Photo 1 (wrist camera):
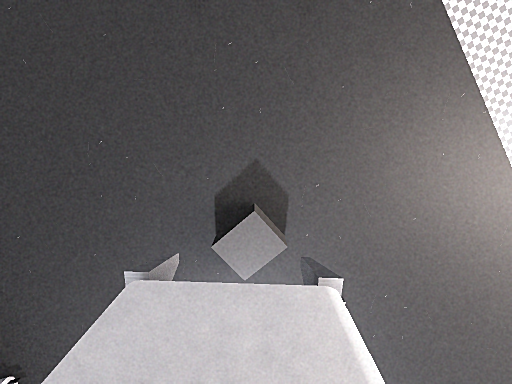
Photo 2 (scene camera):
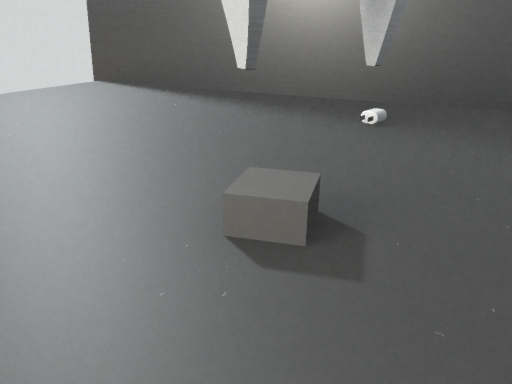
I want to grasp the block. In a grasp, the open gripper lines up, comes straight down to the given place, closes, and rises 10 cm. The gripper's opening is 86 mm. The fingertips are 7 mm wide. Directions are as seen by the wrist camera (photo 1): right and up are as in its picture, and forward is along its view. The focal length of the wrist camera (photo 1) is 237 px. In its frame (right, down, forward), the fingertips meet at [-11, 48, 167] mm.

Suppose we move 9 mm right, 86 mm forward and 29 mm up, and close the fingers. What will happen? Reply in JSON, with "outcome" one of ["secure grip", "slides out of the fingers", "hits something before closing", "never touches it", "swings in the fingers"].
{"outcome": "slides out of the fingers"}

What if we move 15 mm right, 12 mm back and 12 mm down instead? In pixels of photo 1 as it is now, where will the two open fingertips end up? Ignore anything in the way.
[195, 279] and [326, 283]

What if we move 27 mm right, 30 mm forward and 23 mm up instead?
[223, 220] and [326, 223]
